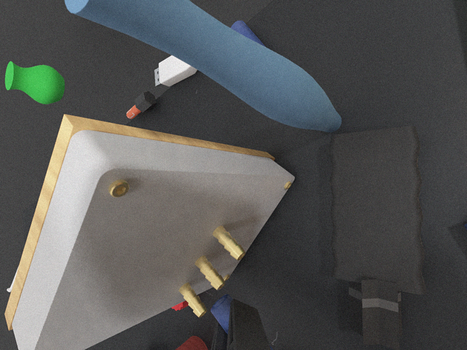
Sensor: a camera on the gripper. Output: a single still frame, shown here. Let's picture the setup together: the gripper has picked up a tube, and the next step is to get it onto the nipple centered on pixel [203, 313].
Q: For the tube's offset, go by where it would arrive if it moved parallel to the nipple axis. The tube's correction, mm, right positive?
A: -8.9 mm
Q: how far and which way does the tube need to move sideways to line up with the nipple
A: 8.9 mm left
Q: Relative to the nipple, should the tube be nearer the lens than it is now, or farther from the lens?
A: Nearer
